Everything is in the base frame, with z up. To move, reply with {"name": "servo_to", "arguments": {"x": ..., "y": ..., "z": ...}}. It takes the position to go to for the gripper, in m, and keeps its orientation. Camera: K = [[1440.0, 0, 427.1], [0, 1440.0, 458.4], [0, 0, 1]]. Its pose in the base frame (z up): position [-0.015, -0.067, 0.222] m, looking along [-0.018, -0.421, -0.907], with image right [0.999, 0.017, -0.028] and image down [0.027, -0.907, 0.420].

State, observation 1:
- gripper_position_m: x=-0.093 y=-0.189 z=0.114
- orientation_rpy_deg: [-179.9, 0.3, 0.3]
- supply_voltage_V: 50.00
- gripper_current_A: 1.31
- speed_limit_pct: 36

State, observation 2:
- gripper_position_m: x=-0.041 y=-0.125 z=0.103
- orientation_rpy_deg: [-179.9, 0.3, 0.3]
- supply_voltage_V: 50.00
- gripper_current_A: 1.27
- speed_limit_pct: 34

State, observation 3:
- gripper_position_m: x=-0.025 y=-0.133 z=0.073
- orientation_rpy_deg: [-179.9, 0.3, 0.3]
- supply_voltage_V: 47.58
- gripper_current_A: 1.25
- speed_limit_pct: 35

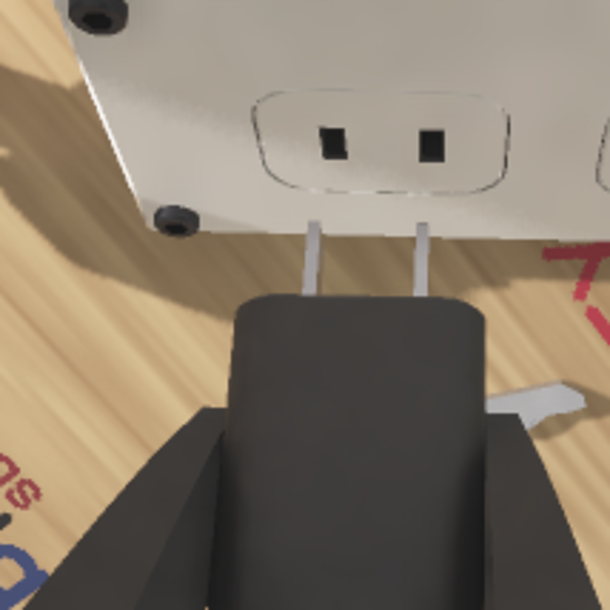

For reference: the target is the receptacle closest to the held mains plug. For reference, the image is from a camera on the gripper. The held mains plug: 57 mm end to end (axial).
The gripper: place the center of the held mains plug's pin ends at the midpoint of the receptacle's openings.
{"name": "servo_to", "arguments": {"x": -0.025, "y": -0.126, "z": 0.054}}
